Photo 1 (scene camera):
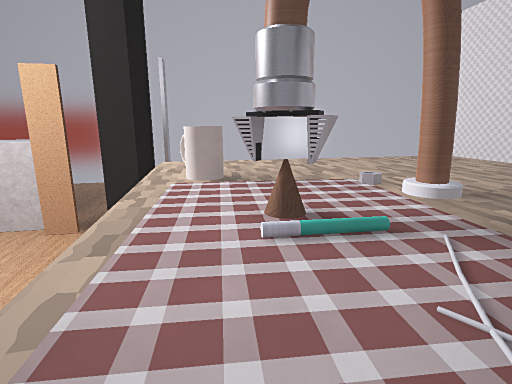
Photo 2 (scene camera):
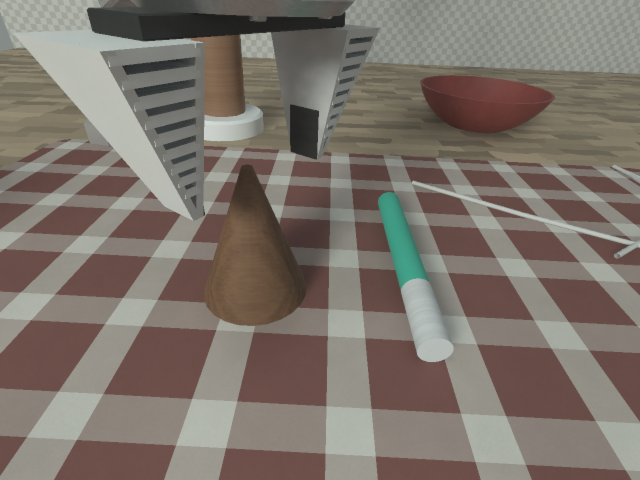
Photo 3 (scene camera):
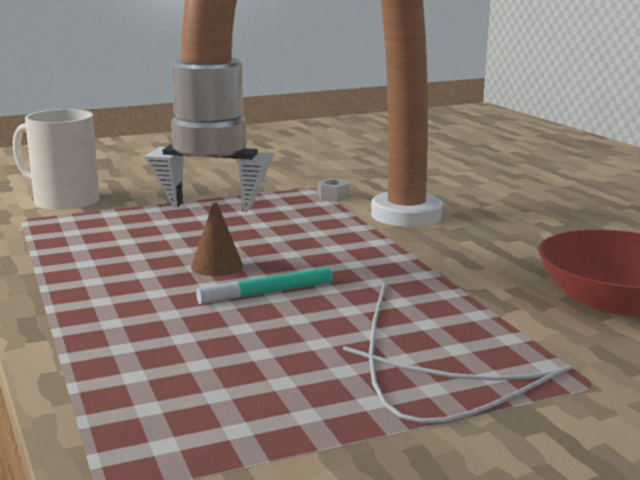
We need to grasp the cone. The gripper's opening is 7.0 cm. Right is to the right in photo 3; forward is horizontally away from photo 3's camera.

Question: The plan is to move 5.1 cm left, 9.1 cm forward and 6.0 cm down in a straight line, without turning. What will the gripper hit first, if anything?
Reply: Nothing
